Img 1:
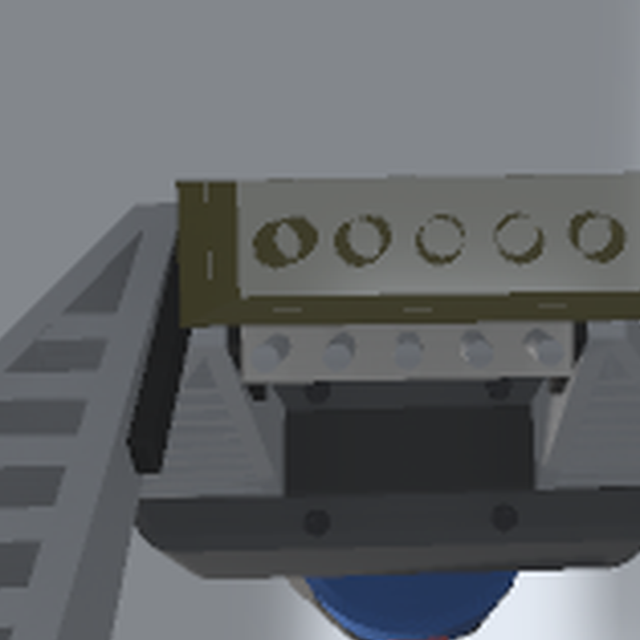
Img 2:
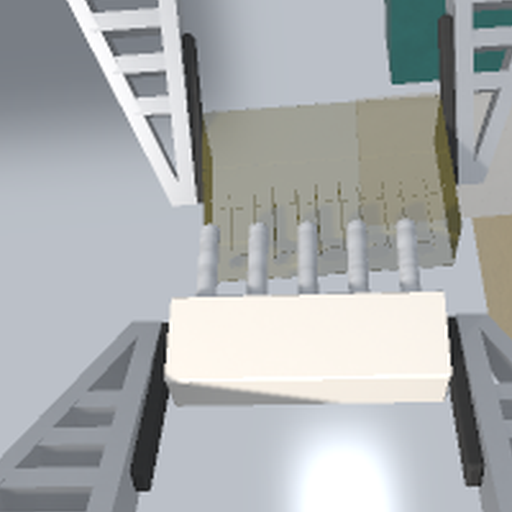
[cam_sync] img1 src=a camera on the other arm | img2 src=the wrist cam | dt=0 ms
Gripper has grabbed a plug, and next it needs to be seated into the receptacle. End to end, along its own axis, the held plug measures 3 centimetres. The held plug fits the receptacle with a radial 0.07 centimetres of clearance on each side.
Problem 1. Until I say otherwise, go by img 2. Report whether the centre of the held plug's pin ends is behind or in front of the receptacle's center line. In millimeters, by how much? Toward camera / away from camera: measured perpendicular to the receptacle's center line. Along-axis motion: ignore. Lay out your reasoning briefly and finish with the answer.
Leading end at (307, 227), receptacle at (333, 256)
Gap along the axis ≈ 2.7 mm
Pushed straight in, it lands at (306, 213)
Its miss has a component of 44.8 px toward the viewer
Scale that way ≈ 3.23 px/mm
Offset = 44.8 / 3.23 = 13.9 mm
Answer: in front, 13.9 mm
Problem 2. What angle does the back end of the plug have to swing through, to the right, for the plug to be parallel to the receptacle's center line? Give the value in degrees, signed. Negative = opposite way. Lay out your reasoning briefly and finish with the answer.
Leading end at (307, 227)
20 mm back along its center line: (308, 334)
If it were straight, that would be at (315, 336)
The difference has a component of 7.2 px to the left
At about 6.54 px/mm, that's 7.2 / 6.54 = 1.1 mm
Its back end leans asin(1.1 / 20) = 3° that way, so its leading end points to the right
Answer: 3
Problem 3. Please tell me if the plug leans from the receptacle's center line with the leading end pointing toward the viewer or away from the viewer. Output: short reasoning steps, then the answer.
If it were straight, the plug would be seen about 56° from end-on
It's seen about 54° from end-on
Its back end leans 56 - 54 = 2° toward the viewer, so its leading end points away from the viewer
Answer: away
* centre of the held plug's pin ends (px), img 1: (408, 356)
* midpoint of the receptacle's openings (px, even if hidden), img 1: (443, 234)
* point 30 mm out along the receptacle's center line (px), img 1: (449, 224)
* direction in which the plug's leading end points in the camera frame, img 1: [0.04, 0.01, -1.00]
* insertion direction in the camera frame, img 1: [-0.02, 0.05, -1.00]
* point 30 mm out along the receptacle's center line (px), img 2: (346, 411)
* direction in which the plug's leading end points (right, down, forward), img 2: [0.00, -0.88, 0.47]
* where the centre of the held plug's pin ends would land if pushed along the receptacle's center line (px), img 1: (407, 359)
